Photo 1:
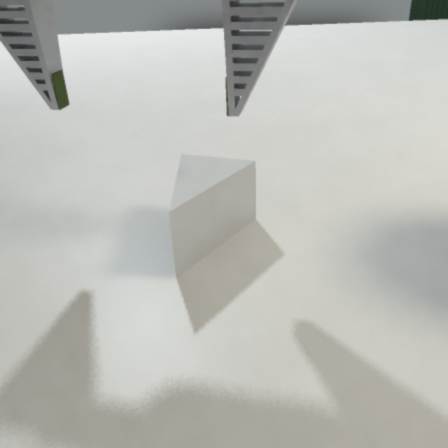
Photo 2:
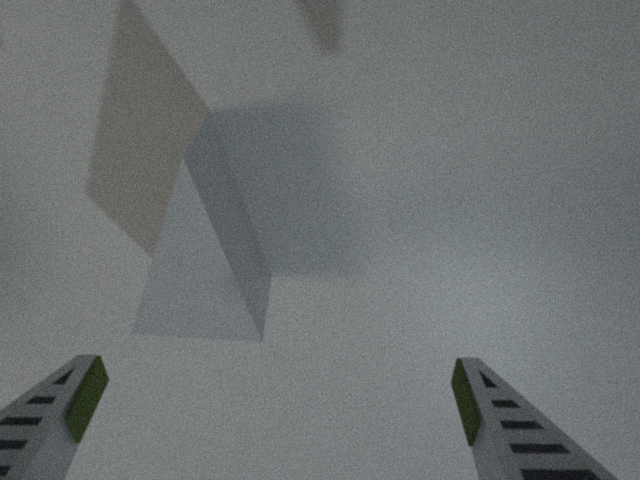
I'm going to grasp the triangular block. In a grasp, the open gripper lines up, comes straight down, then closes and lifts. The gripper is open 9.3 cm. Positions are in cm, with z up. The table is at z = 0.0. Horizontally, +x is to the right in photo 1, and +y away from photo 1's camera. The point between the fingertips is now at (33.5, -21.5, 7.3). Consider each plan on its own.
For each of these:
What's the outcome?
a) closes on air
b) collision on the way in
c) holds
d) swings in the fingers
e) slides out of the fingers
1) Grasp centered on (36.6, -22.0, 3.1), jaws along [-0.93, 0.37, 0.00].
c
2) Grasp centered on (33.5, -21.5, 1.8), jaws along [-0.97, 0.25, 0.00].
b
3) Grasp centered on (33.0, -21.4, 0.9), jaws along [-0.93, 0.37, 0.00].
b
